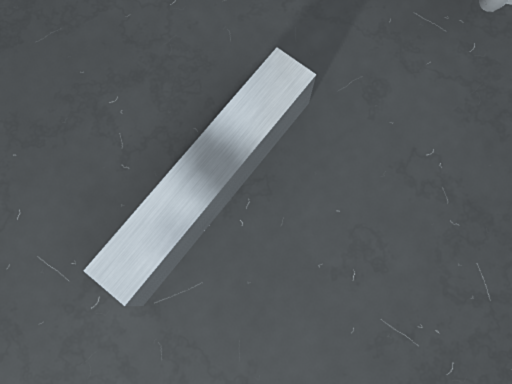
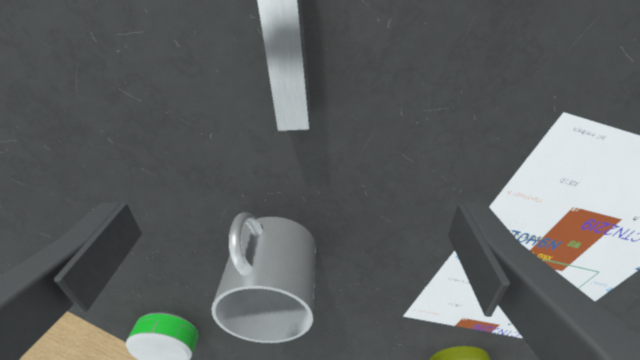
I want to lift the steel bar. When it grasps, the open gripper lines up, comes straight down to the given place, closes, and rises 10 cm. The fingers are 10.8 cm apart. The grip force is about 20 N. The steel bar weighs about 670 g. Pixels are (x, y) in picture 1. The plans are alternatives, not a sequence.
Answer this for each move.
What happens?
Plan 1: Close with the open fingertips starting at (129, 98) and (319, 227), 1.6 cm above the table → It's held firmly, and lifts cleanly.
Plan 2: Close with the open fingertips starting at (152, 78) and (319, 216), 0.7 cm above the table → It's held firmly, and lifts cleanly.
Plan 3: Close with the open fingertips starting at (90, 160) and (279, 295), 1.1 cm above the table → It's held firmly, and lifts cleanly.
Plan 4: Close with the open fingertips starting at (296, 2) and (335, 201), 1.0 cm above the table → It slips out as the fingers close.
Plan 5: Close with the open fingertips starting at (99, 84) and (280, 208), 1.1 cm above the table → It's held firmly, and lifts cleanly.
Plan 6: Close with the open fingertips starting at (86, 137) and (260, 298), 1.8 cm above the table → It's held firmly, and lifts cleanly.
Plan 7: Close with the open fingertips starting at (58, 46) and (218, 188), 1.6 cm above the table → A finger hits the steel bar on the way in.
